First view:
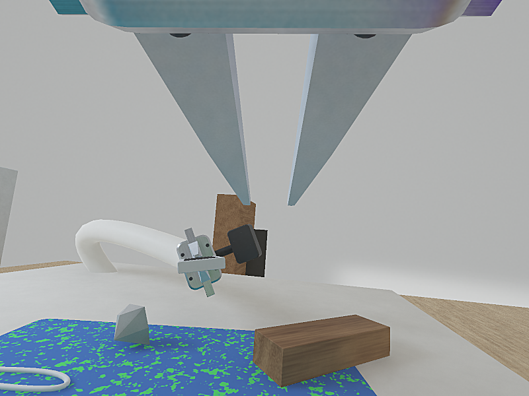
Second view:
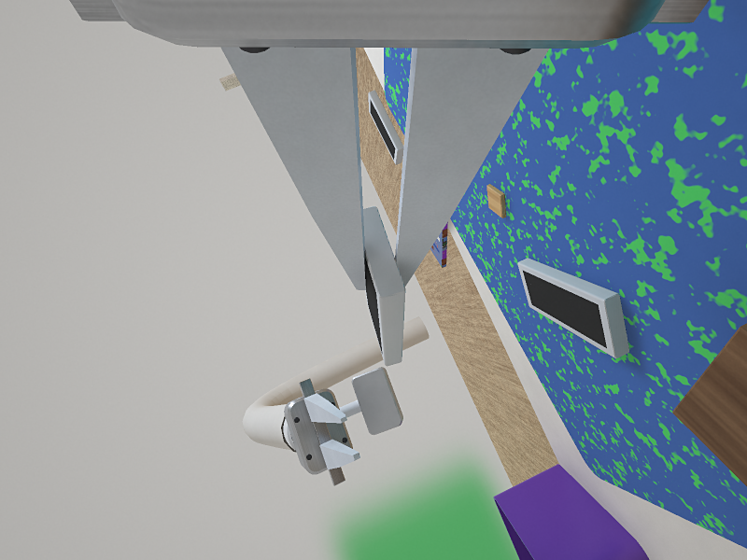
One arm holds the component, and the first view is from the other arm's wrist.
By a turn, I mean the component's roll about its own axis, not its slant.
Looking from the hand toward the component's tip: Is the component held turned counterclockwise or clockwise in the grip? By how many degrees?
counterclockwise, 16°
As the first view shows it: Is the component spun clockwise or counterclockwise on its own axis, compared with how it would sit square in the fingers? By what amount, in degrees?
clockwise, 16°
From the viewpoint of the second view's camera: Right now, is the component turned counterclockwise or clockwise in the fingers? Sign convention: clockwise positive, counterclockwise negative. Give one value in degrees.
-16
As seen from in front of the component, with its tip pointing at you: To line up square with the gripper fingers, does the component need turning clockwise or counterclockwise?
counterclockwise
